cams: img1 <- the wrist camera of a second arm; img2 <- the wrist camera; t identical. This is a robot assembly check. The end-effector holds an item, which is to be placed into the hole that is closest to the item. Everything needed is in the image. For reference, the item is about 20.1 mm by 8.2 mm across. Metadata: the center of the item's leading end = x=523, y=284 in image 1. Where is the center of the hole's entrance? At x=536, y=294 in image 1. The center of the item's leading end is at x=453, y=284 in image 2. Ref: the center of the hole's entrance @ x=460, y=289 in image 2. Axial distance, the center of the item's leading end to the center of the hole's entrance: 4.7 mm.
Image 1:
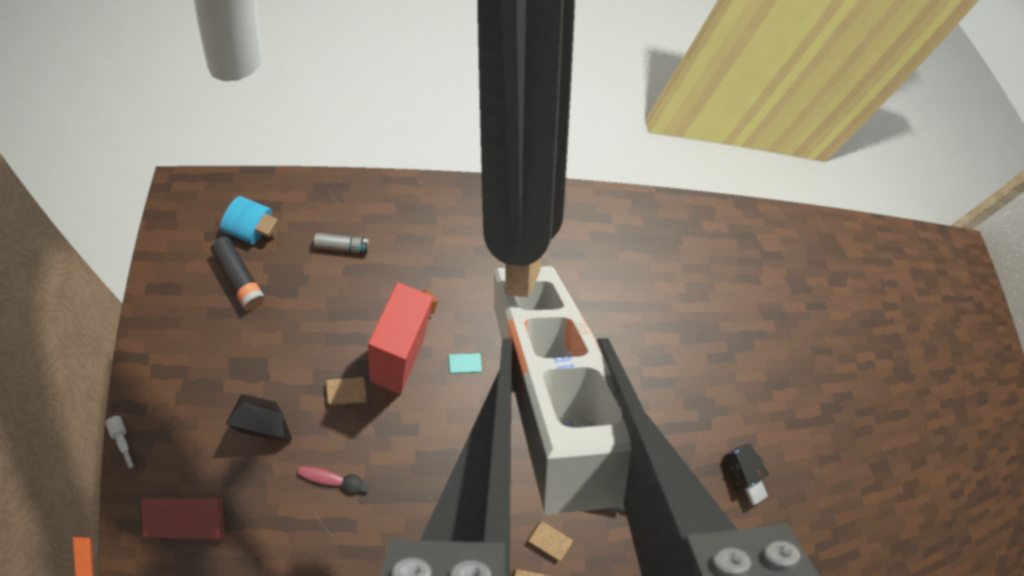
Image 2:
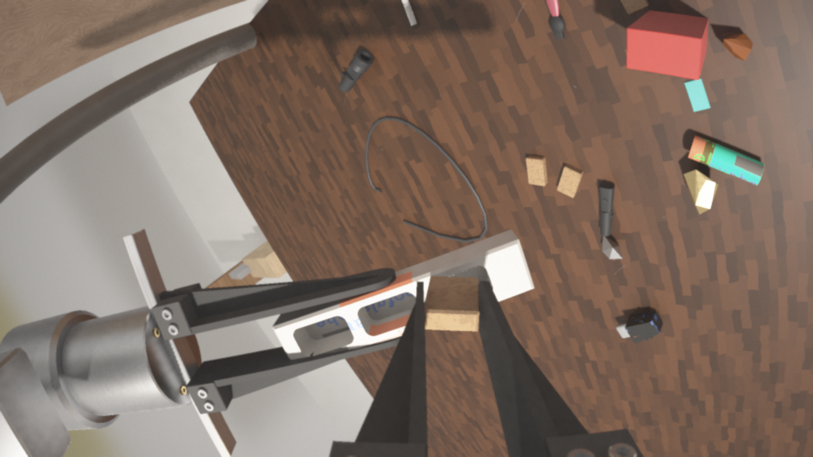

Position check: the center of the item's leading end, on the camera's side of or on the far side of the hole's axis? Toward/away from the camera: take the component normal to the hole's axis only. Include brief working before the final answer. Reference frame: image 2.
Image 2: tip at x=453, y=284, hole at x=460, y=289
Image 1: tip at x=523, y=284, hole at x=536, y=294
Let g be the gap along the axis, d the offset away from image 2's camera, and s the offset to the right in image 2
s ≈ -2.4 mm
In image 2 it looks -2.7 mm out along the axis: 0.39 g + 0.92 d + 0.01 s = -2.7
In image 1 it looks 3.5 mm out along the axis: 0.93 g + 0.01 d + 0.37 s = 3.5
Solving: g = 4.8 mm, d = -4.9 mm
Answer: Camera's side
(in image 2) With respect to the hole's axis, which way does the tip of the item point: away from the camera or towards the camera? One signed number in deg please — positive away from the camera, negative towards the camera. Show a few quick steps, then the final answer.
Tip at x=453, y=284
30 mm back along its center line: x=450, y=318
If it were straight, that would be at x=459, y=315
The difference has a component of 1.8 px away from the camera
At about 2.47 px/mm, that's 1.8 / 2.47 = 0.7 mm
Its rear end leans asin(0.7 / 30) = 1° that way, so its tip points towards the camera
Answer: -1
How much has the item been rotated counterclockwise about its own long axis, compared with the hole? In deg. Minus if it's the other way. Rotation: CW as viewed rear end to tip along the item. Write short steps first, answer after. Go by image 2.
Across its tip, its midline runs from x=431, y=284 to x=476, y=285
Matched to the hole, that would run from x=432, y=291 to x=475, y=278
So it's rolled about 21° clockwise
Answer: -21
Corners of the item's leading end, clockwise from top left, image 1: x=519, y=271, x=538, y=274, x=527, y=298, x=505, y=295
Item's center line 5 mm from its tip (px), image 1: x=523, y=271
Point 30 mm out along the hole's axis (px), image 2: x=467, y=319
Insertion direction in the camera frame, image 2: [0.02, -0.24, 0.97]
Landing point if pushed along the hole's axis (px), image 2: x=453, y=280
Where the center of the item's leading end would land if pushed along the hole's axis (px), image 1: x=522, y=297
